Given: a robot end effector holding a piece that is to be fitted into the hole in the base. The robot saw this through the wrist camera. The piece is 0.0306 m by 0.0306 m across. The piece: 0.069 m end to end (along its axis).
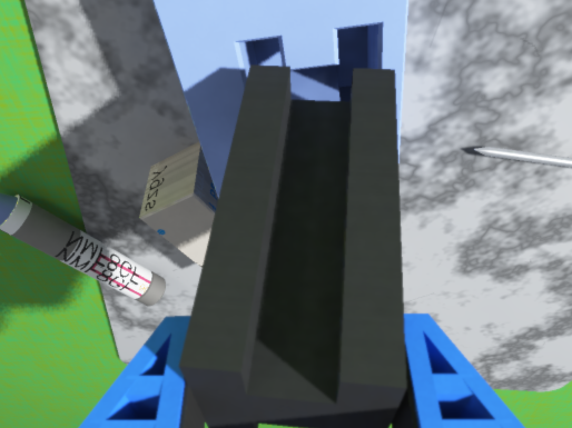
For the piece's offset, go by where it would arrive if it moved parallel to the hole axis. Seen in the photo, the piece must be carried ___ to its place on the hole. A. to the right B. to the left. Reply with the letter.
B

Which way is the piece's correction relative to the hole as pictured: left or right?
Left

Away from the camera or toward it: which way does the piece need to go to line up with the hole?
toward

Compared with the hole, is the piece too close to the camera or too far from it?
Too far

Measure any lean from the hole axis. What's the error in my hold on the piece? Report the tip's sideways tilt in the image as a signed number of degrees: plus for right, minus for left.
6°

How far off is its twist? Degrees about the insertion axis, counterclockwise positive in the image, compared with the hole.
-6

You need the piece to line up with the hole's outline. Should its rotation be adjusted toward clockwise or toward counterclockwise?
It should be adjusted toward counterclockwise.
